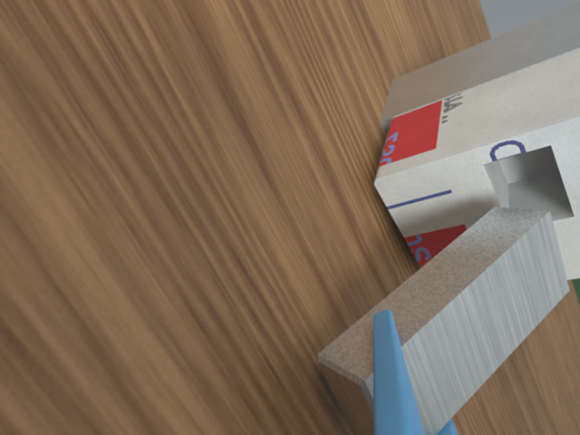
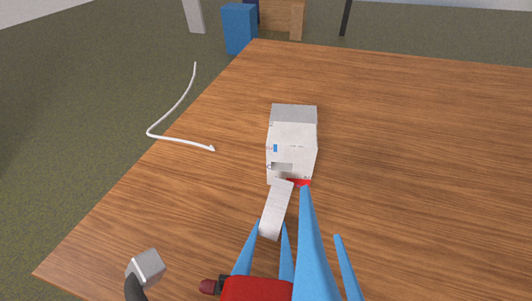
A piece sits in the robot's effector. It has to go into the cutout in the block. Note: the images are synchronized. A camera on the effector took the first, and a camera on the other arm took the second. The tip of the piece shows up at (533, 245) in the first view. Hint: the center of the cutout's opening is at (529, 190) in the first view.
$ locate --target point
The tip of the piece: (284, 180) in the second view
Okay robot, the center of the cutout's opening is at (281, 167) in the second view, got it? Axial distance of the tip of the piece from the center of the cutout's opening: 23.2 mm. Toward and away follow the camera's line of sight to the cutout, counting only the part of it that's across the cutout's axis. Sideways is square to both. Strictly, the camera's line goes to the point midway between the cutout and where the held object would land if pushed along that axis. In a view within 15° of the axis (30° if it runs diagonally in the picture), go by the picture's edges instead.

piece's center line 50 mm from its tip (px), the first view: (441, 332)
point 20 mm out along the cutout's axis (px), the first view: (533, 225)
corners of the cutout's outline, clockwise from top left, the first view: (483, 164), (551, 145), (574, 216), (510, 229)
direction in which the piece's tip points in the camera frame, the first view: [0.76, -0.49, 0.42]
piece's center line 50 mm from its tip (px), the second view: (274, 212)
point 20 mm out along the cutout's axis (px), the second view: (280, 177)
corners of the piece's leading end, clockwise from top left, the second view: (274, 176), (293, 182), (293, 183), (276, 177)
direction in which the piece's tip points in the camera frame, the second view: [0.30, -0.94, 0.16]
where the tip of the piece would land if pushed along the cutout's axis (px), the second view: (285, 168)
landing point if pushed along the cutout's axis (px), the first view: (528, 204)
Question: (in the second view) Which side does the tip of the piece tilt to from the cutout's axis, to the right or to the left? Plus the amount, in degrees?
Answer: right, 12°
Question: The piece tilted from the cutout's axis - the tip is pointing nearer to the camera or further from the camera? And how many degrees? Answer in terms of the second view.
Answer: nearer, 31°
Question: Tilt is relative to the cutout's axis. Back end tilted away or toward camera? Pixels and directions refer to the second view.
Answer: away
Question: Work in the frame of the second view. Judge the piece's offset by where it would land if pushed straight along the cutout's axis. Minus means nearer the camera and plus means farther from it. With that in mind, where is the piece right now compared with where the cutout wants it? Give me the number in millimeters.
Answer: +1.7 mm
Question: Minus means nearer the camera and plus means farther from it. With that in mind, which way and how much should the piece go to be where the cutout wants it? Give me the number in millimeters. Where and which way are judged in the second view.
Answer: -1.7 mm
